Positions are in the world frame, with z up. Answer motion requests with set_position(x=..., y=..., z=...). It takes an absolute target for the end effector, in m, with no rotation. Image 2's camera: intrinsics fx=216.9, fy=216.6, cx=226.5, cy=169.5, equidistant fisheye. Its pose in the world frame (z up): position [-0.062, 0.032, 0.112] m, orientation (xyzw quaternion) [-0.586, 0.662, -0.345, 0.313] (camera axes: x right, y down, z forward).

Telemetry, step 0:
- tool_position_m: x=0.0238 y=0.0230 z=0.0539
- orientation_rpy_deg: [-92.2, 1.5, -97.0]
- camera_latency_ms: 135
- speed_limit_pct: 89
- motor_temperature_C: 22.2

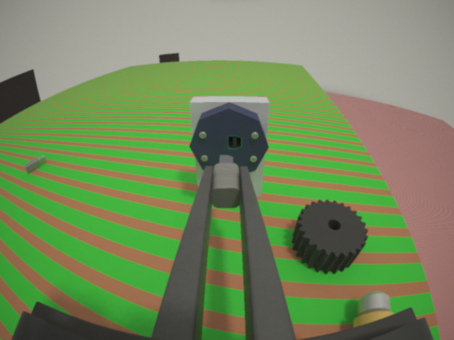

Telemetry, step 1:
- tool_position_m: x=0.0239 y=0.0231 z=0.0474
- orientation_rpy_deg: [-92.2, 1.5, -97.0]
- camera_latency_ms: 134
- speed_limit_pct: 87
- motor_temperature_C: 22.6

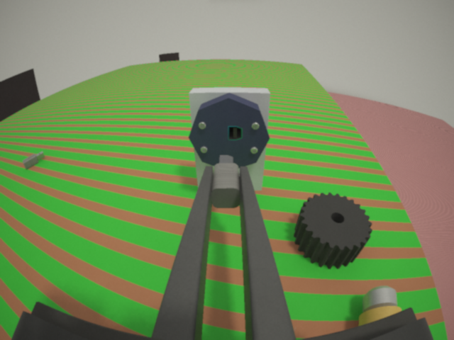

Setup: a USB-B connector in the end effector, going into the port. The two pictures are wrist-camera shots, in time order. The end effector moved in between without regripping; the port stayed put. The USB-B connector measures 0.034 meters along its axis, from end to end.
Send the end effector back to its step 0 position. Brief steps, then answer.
Now at x=0.0239 y=0.0231 z=0.0474
Move by x=-0.0001 y=-0.0001 z=0.0065
x: 0.0239 - 0.0001 = 0.0238
y: 0.0231 - 0.0001 = 0.0230
z: 0.0474 + 0.0065 = 0.0539
=> set_position(x=0.0238, y=0.0230, z=0.0539)
